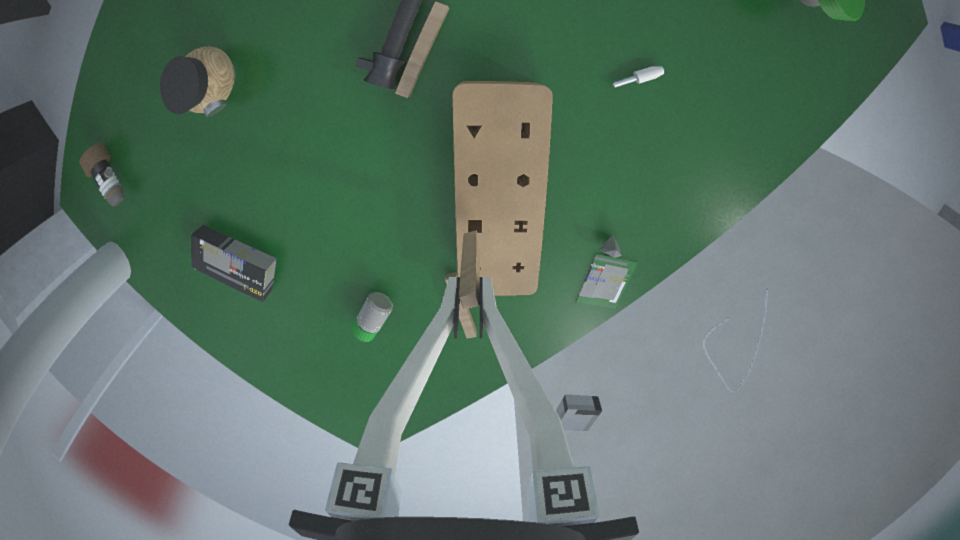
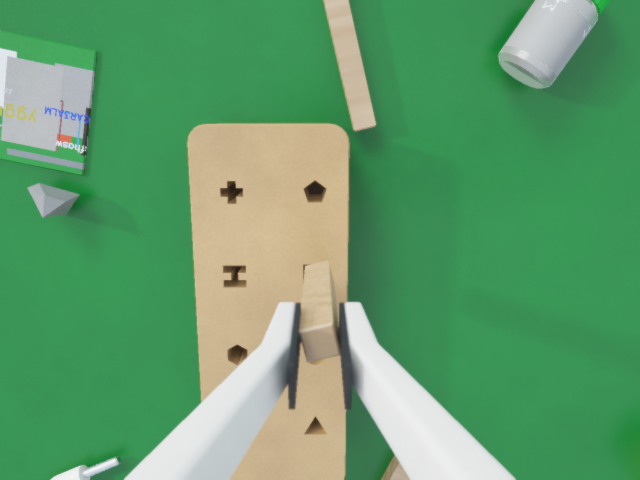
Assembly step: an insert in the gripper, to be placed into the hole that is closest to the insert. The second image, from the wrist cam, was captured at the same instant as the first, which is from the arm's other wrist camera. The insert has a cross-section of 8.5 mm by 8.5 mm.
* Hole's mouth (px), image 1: (474, 226)
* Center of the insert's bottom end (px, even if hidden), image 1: (471, 237)
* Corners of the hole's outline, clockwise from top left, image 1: (467, 220), (481, 220), (481, 232), (467, 232)
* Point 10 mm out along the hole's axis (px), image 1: (474, 233)
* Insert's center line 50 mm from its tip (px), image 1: (469, 284)
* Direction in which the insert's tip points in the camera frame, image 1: [0.00, -0.56, 0.83]
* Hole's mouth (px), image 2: (315, 276)
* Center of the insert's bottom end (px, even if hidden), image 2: (319, 274)
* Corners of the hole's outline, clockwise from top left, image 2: (302, 264), (327, 264), (327, 288), (303, 288)
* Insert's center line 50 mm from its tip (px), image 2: (319, 323)
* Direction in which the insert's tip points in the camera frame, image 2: [0.00, -0.20, 0.98]
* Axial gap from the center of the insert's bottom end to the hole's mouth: 9 mm
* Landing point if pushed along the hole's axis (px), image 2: (319, 267)
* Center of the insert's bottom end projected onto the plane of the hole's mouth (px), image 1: (472, 231)

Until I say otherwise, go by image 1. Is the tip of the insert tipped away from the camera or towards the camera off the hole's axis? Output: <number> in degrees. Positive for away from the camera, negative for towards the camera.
-1

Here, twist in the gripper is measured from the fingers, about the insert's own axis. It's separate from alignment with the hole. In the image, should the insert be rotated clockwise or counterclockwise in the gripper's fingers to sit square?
clockwise

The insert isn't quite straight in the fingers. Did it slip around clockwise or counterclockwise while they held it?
It slipped around counterclockwise, 14 degrees.

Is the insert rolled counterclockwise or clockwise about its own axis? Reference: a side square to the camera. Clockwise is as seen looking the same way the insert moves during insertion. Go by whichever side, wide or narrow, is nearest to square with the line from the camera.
Counterclockwise

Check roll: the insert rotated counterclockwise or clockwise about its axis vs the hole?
Counterclockwise

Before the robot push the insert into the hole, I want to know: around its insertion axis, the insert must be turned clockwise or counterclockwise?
Clockwise

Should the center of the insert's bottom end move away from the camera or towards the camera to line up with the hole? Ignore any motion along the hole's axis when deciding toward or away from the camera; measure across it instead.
Towards

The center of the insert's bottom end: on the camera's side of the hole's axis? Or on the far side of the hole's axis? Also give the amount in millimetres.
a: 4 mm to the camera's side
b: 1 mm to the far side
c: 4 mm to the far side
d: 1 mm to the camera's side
c
